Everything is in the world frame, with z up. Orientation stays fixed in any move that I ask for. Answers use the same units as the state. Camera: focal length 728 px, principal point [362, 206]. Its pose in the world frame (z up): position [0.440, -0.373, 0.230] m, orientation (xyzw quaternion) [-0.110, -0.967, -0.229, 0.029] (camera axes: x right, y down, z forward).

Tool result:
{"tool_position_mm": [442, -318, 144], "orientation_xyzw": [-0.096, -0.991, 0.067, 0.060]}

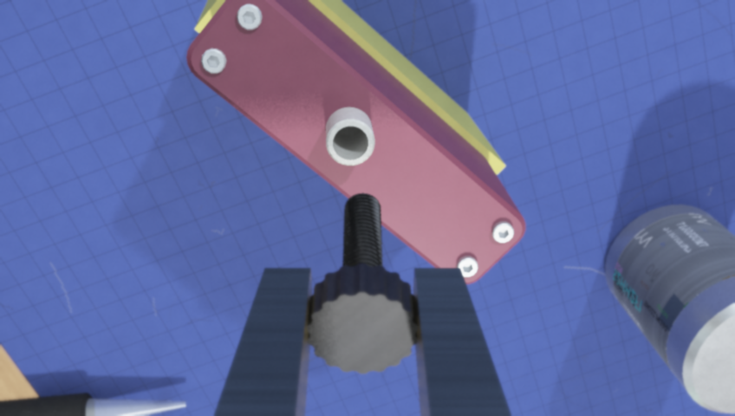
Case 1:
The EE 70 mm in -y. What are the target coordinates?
[442, -388, 144]
